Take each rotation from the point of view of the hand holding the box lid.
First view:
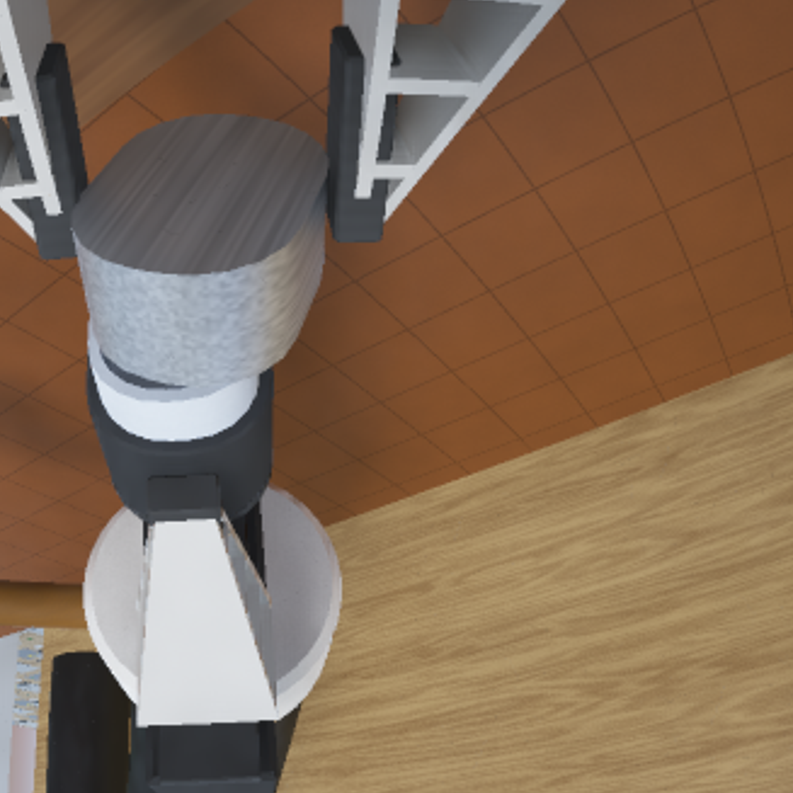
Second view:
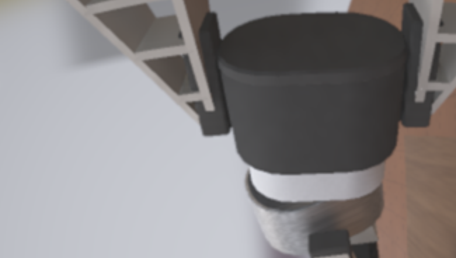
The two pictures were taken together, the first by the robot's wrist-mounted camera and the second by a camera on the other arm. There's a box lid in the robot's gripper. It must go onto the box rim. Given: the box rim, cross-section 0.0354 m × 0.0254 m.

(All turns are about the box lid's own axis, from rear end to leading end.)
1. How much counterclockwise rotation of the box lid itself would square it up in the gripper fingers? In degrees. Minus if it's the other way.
22
